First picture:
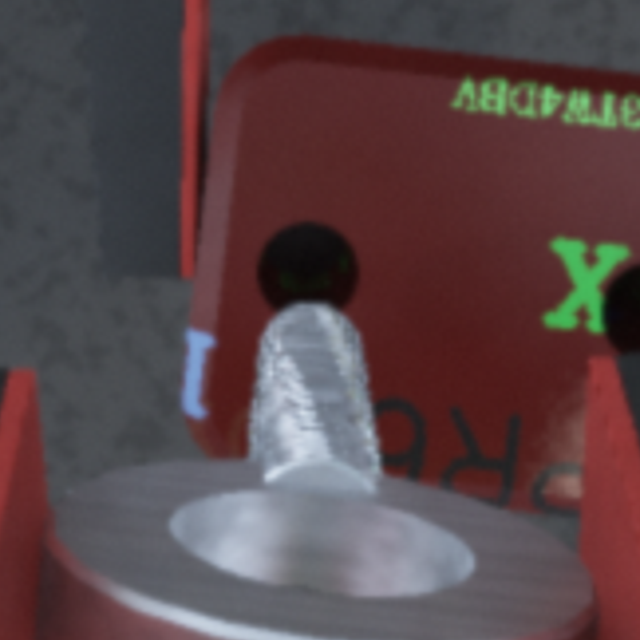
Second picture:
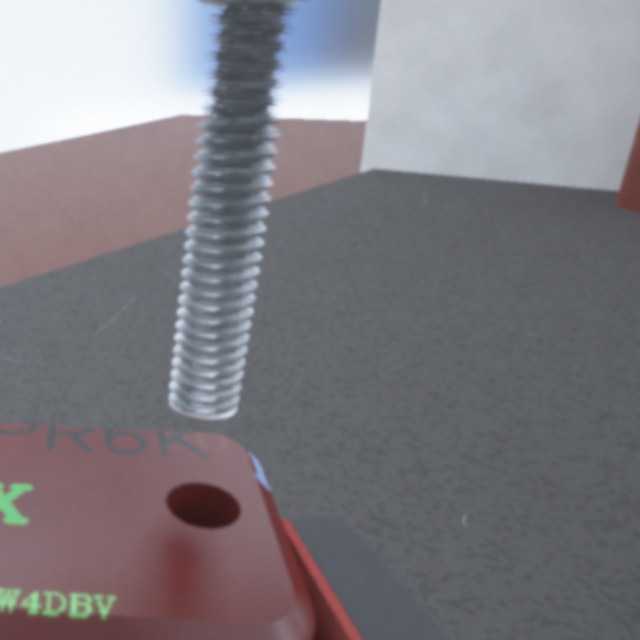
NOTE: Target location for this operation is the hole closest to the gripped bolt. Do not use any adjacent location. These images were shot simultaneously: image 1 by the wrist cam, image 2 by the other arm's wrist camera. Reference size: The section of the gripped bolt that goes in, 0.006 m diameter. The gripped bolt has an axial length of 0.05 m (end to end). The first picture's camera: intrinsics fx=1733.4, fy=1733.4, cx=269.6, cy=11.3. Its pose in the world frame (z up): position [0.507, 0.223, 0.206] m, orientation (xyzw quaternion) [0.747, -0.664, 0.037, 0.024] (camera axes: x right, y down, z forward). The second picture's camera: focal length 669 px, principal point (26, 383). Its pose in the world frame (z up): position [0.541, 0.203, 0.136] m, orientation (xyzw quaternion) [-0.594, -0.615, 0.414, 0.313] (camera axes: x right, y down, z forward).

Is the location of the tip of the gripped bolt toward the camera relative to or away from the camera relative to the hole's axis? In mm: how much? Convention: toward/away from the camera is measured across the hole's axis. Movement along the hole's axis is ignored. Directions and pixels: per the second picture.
away, 3.4 mm
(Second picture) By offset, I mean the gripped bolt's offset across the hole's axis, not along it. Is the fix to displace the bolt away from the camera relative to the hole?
No
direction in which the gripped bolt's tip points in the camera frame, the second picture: [0.00, 0.90, 0.44]
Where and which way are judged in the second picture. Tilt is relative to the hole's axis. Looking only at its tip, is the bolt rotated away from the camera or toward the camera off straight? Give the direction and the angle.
Toward the camera, 2.5°
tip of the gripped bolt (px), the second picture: (202, 406)
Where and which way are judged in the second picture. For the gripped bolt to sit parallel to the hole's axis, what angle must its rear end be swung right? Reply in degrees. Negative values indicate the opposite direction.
+0.4
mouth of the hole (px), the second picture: (203, 504)
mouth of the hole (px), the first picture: (307, 272)
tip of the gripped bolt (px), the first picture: (310, 352)
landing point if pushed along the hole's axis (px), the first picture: (308, 331)
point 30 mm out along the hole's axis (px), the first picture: (315, 352)
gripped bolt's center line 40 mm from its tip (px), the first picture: (316, 591)
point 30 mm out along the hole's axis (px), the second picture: (256, 143)
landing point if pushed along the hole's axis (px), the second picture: (192, 479)
